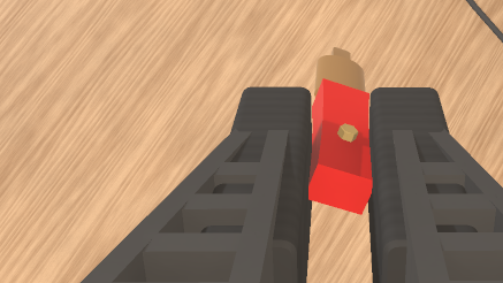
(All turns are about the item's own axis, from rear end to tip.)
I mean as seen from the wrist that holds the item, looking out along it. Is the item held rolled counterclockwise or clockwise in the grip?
Clockwise
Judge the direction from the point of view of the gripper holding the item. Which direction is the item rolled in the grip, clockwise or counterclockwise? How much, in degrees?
Clockwise, 20°
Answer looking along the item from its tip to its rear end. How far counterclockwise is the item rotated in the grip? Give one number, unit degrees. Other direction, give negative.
+20
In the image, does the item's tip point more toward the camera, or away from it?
Away
